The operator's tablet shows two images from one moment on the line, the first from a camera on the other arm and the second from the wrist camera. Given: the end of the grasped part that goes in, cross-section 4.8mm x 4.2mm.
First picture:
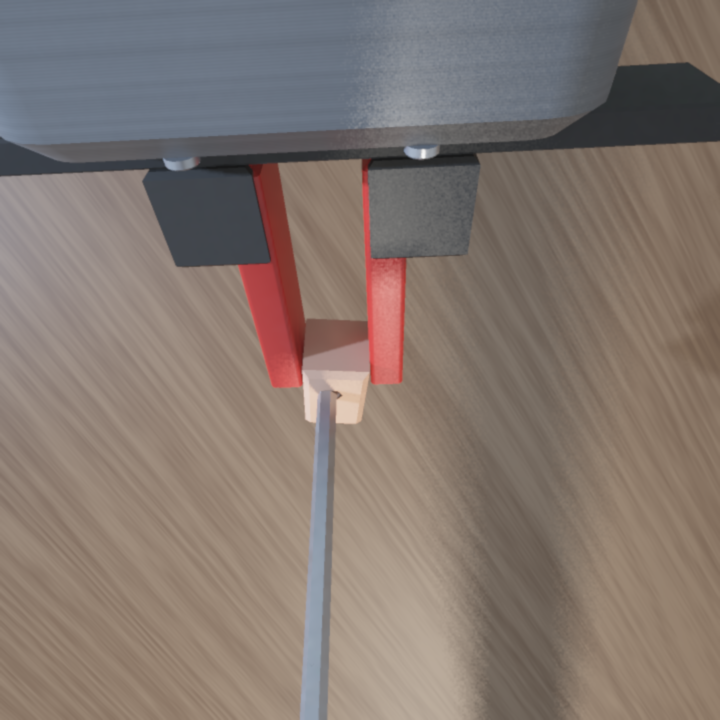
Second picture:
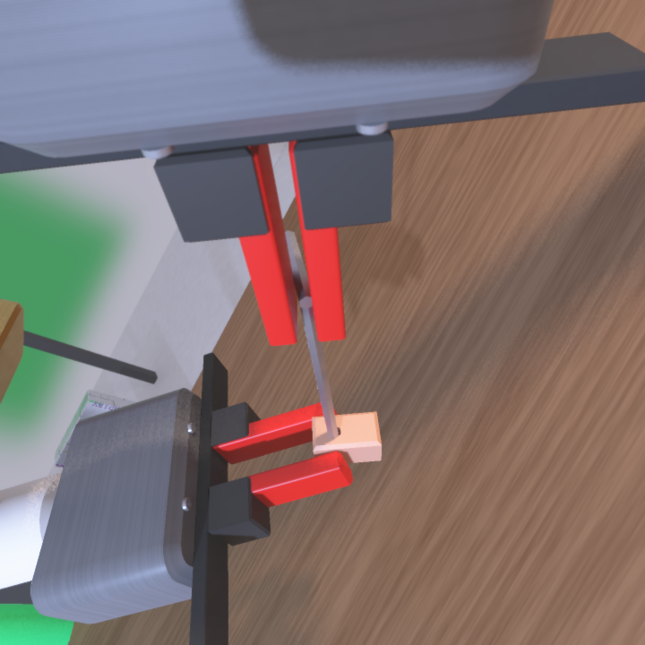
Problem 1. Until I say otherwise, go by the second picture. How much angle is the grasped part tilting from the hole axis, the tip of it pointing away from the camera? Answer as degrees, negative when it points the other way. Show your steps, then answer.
If it were straight, the grasped part would be seen about 27° from end-on
It's seen about 27° from end-on
Its rear end leans 27 - 27 = 0°
Final answer: 0
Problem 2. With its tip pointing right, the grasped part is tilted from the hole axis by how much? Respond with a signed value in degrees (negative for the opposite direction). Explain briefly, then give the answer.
Tip at x=333, y=434
50 mm back along its center line: x=318, y=363
If it were straight, that would be at x=322, y=363
The difference has a component of 3.4 px left
At about 3.05 px/mm, that's 3.4 / 3.05 = 1.1 mm
Its rear end leans asin(1.1 / 50) = 1° that way, so its tip points right
Final answer: 1
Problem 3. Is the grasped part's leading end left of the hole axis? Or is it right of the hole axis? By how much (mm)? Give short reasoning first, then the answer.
Tip at x=333, y=434, hole at x=334, y=431
Gap along the axis ≈ 0.2 mm
Pushed straight in, it lands at x=333, y=434
Its miss has a component of 2.3 px left
Scale that way ≈ 2.41 px/mm
Offset = 2.3 / 2.41 = 1.0 mm
Final answer: left, 1.0 mm
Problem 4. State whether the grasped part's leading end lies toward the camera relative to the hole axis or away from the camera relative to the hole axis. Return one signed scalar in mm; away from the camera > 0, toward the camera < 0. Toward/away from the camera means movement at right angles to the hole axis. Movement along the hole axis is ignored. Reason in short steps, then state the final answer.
The second picture: tip at x=333, y=434, hole at x=334, y=431
The first picture: tip at x=327, y=394, hole at x=331, y=395
Let g be the gap along the axis, d the offset away from the second picture's camera, and s the offset to the right in the second picture
s ≈ -0.9 mm
In the second picture it looks -0.9 mm out along the axis: 0.46 g + 0.89 d = -0.9
In the first picture it looks -0.2 mm out along the axis: 0.89 g - 0.03 d + 0.45 s = -0.2
Solving: g = 0.2 mm, d = -1.1 mm
Final answer: -1.1
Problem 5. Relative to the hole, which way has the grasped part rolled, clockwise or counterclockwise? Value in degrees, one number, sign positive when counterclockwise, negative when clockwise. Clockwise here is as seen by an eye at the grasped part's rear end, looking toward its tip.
10
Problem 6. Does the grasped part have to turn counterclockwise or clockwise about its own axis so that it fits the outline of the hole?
clockwise
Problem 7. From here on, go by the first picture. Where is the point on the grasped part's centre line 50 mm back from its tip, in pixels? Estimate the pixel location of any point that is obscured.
x=317, y=630
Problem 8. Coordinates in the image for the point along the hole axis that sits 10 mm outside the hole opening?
x=330, y=433
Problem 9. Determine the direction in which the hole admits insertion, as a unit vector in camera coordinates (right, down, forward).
[0.01, -0.85, 0.52]
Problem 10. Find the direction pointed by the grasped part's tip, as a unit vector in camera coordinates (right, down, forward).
[0.00, -0.84, 0.54]
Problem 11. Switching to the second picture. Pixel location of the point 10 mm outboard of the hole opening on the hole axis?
x=333, y=419
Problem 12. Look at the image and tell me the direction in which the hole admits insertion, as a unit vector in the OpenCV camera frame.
[0.09, 0.67, 0.74]
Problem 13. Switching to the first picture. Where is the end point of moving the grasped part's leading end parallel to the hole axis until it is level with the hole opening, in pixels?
x=327, y=393
